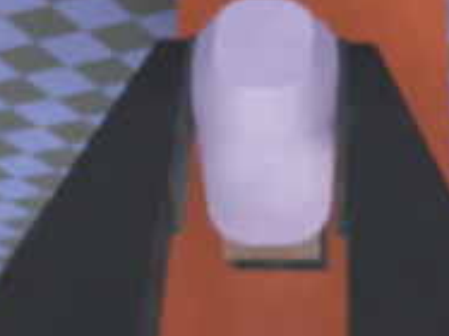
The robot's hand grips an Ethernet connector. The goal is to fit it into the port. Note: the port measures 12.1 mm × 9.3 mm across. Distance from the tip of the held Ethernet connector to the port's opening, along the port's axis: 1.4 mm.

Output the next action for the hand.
Move the Ethernet connector 1 mm to the right and 1 mm nearer to the camera. Then push it straight in.
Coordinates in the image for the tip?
(272, 234)
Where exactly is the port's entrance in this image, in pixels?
(279, 243)
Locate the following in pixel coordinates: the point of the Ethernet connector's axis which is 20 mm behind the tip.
(269, 168)
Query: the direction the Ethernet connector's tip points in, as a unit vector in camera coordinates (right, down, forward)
[-0.04, 0.51, 0.86]
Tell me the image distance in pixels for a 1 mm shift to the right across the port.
8.0
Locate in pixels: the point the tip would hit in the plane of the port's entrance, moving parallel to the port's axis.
(272, 238)
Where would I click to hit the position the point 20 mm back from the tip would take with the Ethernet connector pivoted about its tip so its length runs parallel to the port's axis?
(269, 172)
